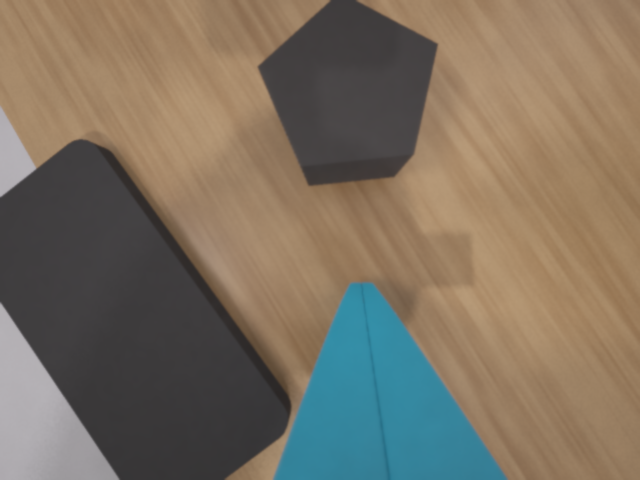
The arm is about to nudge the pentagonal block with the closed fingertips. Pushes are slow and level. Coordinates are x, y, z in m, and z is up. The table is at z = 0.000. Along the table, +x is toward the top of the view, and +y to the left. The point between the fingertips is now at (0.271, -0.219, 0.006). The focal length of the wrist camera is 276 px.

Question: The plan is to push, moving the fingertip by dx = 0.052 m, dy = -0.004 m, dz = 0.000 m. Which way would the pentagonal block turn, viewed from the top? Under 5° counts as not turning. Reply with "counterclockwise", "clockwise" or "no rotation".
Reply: counterclockwise

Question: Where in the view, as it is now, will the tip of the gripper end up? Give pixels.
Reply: (370, 148)

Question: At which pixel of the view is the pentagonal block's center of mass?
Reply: (347, 106)

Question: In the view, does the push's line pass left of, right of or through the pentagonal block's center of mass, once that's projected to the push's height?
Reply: Right of it
